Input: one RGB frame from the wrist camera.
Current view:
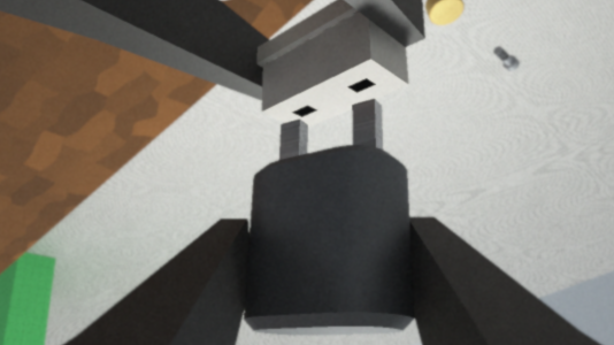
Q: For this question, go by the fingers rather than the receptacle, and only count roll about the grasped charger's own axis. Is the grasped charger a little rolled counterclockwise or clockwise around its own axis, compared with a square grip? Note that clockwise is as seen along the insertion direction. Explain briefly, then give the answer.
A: Across its tip, its midline runs from (285, 125) to (378, 100)
Square in the fingers, that would run from (275, 113) to (383, 114)
So it's rolled about 31° counterclockwise
Answer: Counterclockwise
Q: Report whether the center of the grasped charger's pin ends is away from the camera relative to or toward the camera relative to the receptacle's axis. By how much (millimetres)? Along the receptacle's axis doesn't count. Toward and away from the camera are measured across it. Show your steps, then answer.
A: Tip at (329, 113), receptacle at (331, 99)
Gap along the axis ≈ 11.2 mm
Pushed straight in, it lands at (328, 76)
Its miss has a component of 22.9 px toward the camera
Scale that way ≈ 1.83 px/mm
Offset = 22.9 / 1.83 = 12.5 mm
Answer: 12.5 mm toward
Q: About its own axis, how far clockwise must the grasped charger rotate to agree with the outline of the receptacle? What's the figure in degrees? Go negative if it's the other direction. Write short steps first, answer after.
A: Across its tip, its midline runs from (285, 125) to (378, 100)
Matched to the receptacle, that would run from (291, 128) to (372, 95)
So it's rolled about 10° clockwise
Answer: -10
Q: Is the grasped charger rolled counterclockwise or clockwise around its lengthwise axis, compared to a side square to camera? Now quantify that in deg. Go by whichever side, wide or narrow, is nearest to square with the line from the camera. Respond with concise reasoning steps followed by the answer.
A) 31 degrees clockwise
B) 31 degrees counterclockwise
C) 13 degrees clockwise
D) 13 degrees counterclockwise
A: Across its tip, its midline runs from (285, 125) to (378, 100)
Square to the camera, that would run from (275, 112) to (383, 114)
So it's rolled about 31° counterclockwise
Answer: B
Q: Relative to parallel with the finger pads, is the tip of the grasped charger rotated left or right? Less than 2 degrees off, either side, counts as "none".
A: none
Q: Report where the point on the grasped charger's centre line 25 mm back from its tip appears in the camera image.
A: (328, 205)
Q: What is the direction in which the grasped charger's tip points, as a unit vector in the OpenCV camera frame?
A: [0.01, -0.93, 0.36]
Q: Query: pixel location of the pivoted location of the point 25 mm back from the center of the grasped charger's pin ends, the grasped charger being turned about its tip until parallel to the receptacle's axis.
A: (330, 205)
